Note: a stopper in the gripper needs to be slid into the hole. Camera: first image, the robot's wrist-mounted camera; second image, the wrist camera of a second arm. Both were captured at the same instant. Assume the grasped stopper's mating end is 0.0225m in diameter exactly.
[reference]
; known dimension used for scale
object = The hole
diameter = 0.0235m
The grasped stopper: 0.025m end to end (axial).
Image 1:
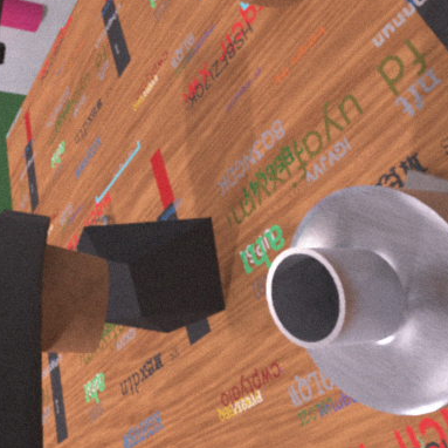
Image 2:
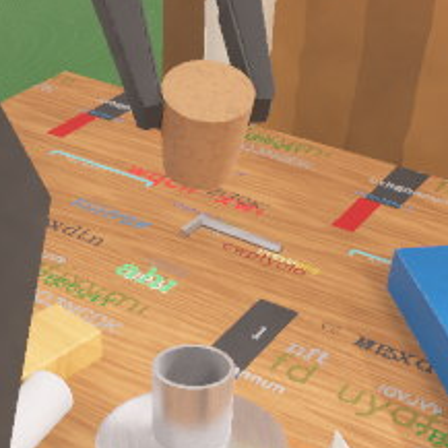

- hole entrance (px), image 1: (303, 296)
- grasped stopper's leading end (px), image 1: (98, 304)
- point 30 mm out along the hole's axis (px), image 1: (222, 300)
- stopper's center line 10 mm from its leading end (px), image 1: (54, 298)
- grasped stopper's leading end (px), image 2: (198, 164)
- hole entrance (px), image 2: (193, 365)
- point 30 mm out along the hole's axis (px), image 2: (195, 282)
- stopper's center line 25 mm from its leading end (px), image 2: (208, 90)
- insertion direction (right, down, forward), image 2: [0.00, 0.83, 0.56]
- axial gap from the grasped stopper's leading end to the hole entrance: 66.9 mm
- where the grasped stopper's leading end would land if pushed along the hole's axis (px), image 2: (192, 366)
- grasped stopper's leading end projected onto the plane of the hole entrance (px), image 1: (302, 295)
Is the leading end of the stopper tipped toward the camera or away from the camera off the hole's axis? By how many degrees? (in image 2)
away, 23 deg
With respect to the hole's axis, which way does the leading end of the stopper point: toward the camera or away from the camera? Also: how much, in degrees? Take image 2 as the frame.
away, 23 deg
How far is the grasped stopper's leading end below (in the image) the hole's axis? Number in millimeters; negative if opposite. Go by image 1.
-0.4
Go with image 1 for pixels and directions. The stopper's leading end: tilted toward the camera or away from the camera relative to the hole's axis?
toward
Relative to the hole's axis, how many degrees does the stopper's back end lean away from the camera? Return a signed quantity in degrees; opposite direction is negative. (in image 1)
21
